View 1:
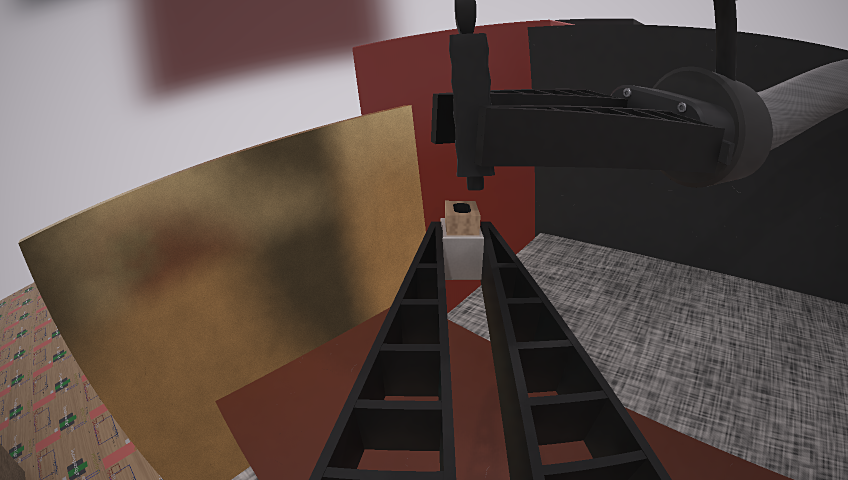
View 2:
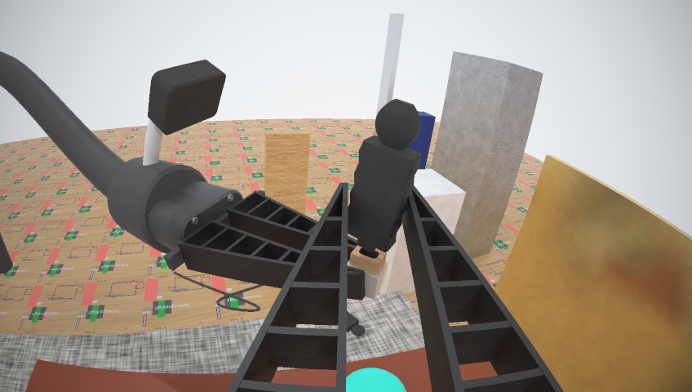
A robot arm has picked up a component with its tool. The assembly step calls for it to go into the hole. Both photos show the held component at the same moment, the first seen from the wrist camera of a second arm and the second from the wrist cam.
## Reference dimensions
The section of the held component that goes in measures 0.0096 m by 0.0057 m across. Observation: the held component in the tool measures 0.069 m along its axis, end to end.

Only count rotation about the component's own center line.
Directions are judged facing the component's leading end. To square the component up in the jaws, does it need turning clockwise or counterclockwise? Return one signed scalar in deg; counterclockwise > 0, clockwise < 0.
-31.4
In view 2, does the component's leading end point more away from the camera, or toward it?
Away
